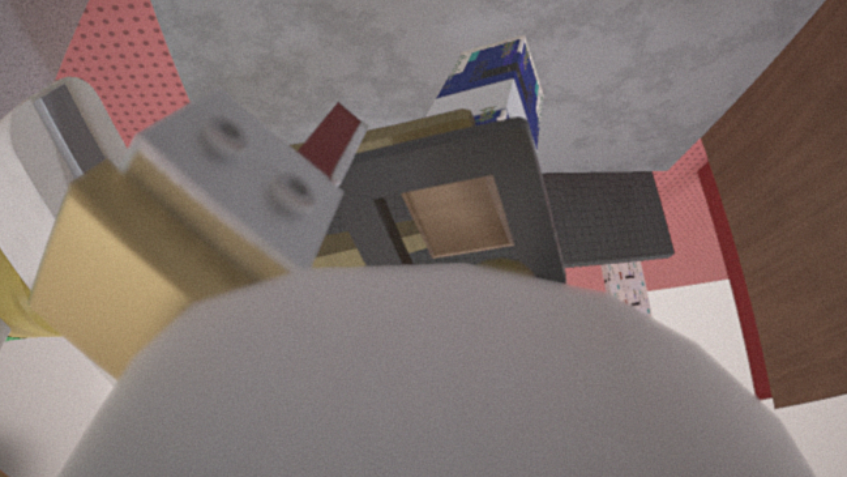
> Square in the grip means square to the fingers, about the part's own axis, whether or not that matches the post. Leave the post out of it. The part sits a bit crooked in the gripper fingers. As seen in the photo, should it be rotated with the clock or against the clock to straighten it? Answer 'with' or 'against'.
against
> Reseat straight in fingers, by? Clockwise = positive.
-31°
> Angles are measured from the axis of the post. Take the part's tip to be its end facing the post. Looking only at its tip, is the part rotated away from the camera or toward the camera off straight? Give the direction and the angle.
Away from the camera, 2°
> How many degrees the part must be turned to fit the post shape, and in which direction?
3° counterclockwise
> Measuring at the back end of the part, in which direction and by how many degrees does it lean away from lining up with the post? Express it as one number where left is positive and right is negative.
-3°
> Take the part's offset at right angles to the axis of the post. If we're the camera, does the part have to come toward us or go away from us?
away from us
